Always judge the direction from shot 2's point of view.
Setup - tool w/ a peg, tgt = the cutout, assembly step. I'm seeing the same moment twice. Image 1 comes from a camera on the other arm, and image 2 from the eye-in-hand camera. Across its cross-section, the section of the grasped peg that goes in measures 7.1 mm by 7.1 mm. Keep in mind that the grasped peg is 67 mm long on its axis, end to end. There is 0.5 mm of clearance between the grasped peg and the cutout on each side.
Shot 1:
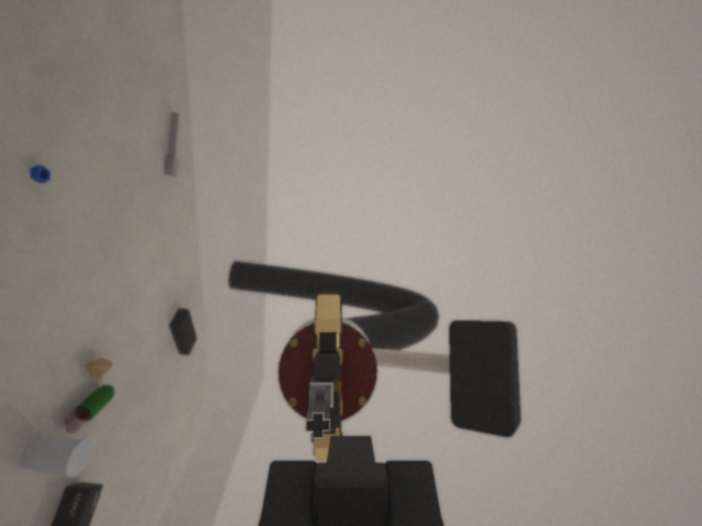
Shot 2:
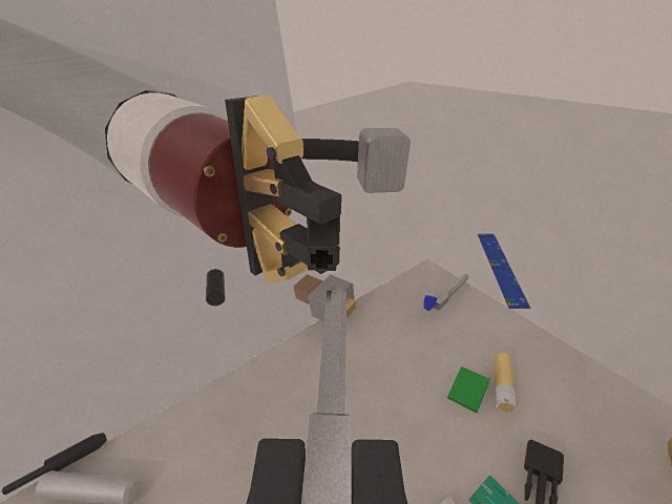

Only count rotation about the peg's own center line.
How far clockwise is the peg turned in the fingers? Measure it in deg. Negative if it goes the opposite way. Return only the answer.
0
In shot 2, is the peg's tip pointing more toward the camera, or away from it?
Away
